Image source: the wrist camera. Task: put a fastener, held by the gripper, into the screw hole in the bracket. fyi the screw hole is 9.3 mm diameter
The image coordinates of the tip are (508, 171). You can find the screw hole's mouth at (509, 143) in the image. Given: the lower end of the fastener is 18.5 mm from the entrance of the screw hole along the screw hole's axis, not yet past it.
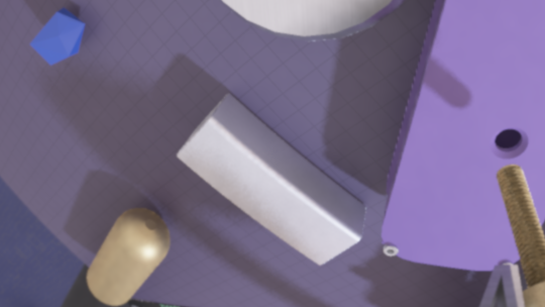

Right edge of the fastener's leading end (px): (521, 167)
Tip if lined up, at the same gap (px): (519, 178)
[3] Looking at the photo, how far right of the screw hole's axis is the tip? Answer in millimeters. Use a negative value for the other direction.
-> -2.5
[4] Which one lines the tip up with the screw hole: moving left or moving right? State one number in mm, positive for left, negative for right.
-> -2.5
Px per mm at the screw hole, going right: 3.1
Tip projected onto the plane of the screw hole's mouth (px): (499, 137)
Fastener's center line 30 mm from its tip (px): (536, 261)
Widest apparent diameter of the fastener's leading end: 26 px
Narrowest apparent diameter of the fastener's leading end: 15 px
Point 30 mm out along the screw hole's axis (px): (526, 204)
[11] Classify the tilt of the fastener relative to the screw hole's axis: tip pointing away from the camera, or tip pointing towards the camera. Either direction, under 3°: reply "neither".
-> Towards
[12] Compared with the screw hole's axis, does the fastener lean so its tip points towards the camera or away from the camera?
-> Towards
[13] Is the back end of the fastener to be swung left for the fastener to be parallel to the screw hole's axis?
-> Yes
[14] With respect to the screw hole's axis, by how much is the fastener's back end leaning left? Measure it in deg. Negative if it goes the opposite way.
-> -2
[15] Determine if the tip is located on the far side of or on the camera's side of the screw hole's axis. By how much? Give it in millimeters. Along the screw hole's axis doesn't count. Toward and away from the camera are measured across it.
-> Camera's side, 3.5 mm
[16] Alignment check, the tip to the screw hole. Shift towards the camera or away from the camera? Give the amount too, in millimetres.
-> Away, 3.5 mm
